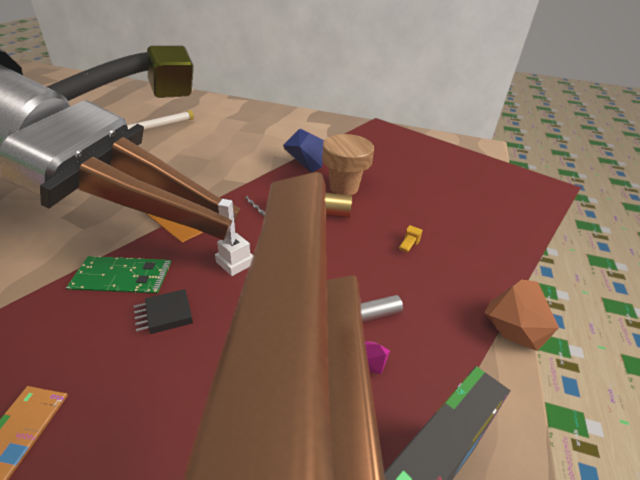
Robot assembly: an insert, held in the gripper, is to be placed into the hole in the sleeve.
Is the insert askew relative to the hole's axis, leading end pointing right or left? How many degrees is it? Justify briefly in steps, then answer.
Leading end at [229, 241]
30 mm back along its center line: [225, 207]
If it were straight, that would be at [225, 206]
The difference has a component of 0.3 px left
At about 1.51 px/mm, that's 0.3 / 1.51 = 0.2 mm
Its top leans asin(0.2 / 30) = 0° that way
Final answer: 0°
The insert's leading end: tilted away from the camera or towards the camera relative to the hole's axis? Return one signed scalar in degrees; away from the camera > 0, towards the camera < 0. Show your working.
Leading end at [229, 241]
30 mm back along its center line: [225, 207]
If it were straight, that would be at [225, 206]
The difference has a component of 1.0 px towards the camera
At about 0.83 px/mm, that's 1.0 / 0.83 = 1.2 mm
Its top leans asin(1.2 / 30) = 2° that way, so its leading end points away from the camera
Final answer: 2
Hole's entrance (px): [233, 242]
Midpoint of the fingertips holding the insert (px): [232, 224]
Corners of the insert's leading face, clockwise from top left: [226, 237], [235, 239], [232, 245], [222, 243]
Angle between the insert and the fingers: 71°
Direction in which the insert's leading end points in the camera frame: [-0.06, 0.76, 0.65]
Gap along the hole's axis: 0.3 mm
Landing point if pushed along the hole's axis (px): [229, 241]
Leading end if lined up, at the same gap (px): [233, 241]
